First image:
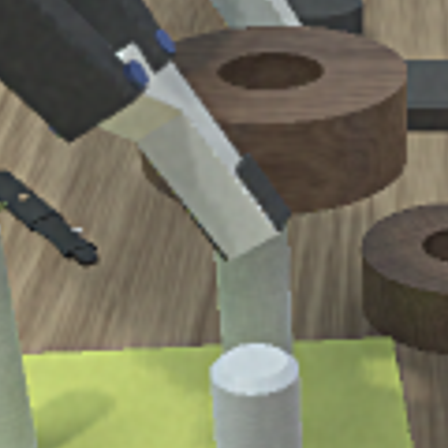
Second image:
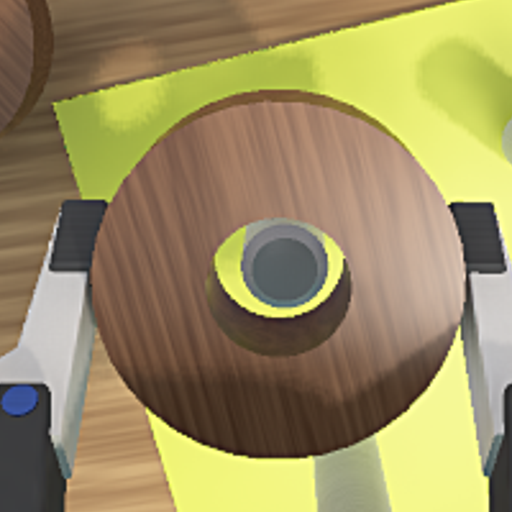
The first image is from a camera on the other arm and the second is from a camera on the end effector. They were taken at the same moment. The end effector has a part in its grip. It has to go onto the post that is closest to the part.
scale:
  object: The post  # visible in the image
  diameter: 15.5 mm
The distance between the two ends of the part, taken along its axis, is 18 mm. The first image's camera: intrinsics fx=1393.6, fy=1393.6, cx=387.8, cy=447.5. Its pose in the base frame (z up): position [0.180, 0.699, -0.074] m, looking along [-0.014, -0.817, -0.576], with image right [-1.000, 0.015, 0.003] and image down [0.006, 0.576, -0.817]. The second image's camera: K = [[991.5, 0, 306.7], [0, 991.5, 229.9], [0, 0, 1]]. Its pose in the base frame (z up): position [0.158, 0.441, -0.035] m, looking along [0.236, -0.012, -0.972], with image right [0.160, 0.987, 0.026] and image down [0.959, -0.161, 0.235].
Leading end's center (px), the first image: (275, 158)
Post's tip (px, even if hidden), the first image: (249, 212)
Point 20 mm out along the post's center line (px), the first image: (243, 120)
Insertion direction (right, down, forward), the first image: [0.00, 0.82, 0.58]
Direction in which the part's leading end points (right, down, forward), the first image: [0.00, 0.82, 0.58]
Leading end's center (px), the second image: (279, 255)
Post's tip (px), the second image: (284, 269)
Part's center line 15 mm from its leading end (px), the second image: (279, 282)
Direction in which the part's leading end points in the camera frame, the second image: [-0.03, -0.23, 0.97]
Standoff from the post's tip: 12 mm
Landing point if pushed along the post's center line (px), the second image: (279, 237)
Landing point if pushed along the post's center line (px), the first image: (277, 212)
